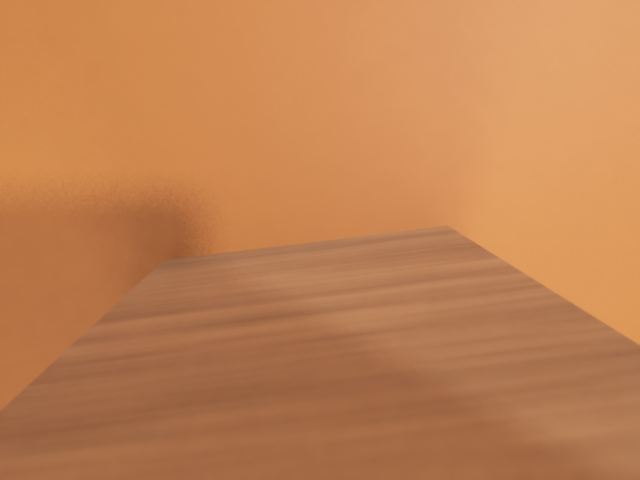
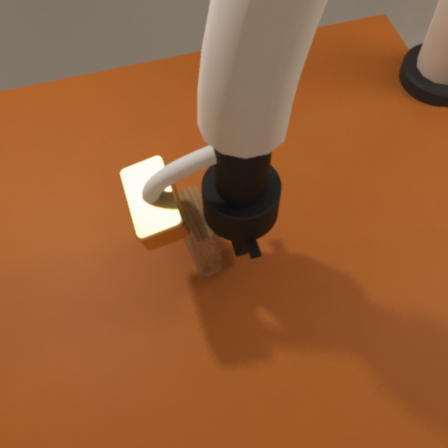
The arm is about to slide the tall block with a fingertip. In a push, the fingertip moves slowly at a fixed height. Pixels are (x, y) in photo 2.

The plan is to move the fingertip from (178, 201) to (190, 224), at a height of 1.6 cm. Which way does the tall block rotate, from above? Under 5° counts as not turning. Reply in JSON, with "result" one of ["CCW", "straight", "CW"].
{"result": "straight"}
